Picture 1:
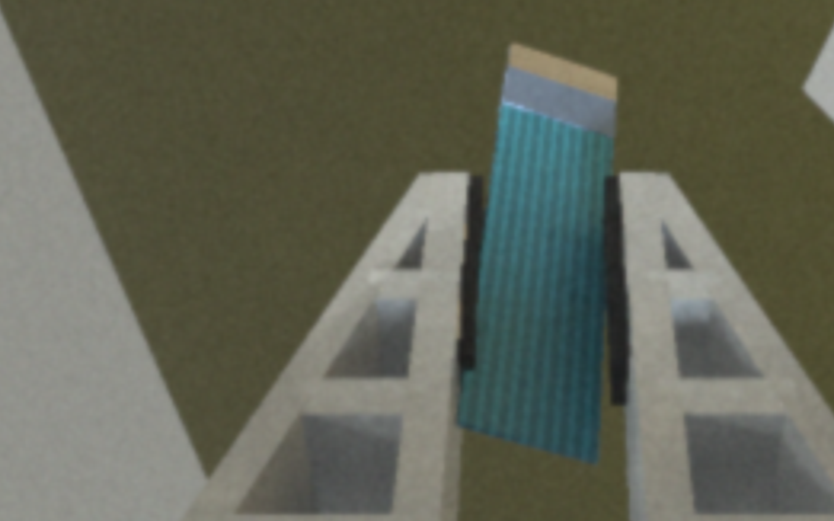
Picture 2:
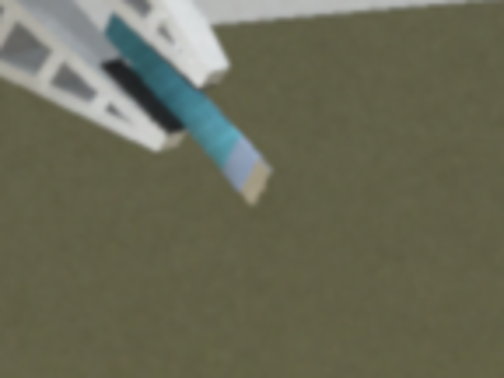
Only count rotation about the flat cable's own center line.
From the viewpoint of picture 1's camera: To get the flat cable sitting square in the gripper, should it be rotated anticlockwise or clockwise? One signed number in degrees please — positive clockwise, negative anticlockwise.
-20
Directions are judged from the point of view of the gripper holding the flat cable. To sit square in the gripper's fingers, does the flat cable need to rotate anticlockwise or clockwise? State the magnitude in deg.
20 deg anticlockwise
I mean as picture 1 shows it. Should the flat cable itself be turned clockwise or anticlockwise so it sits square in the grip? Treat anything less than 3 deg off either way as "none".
Anticlockwise
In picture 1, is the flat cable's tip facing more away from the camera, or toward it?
Away
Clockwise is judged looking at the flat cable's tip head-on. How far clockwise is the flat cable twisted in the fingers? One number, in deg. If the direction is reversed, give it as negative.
-20
